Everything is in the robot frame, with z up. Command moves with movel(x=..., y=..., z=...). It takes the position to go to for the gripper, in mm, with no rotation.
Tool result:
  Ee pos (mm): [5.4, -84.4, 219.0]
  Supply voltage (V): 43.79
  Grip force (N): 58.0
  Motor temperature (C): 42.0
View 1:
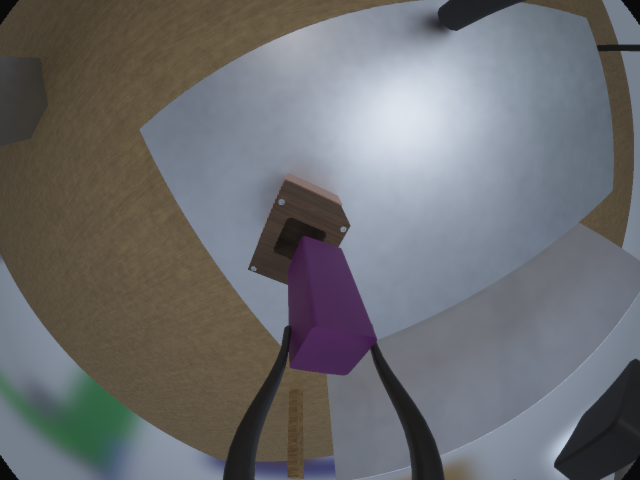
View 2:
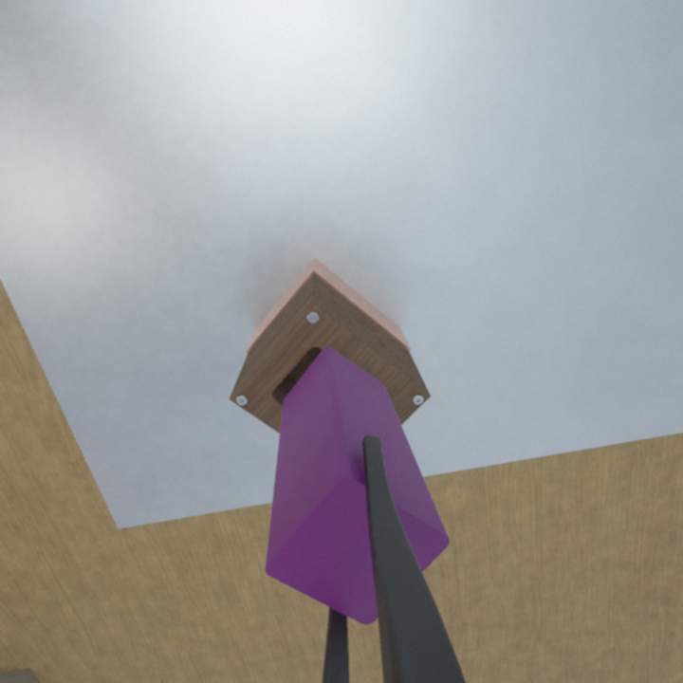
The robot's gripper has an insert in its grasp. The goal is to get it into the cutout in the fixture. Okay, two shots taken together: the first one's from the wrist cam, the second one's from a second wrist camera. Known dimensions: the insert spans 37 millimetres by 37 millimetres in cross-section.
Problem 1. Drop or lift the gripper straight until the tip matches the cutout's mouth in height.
movel(x=5.4, y=-84.4, z=191.9)
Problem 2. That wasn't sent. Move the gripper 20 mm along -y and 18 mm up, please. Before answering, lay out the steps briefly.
Now at [5.4, -84.4, 219.0]
Move by [0.0, -20.0, 18.0]
x: 5.4 + 0.0 = 5.4
y: -84.4 - 20.0 = -104.4
z: 219.0 + 18.0 = 237.0
So: movel(x=5.4, y=-104.4, z=237.0)
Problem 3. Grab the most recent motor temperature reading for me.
42.0 C
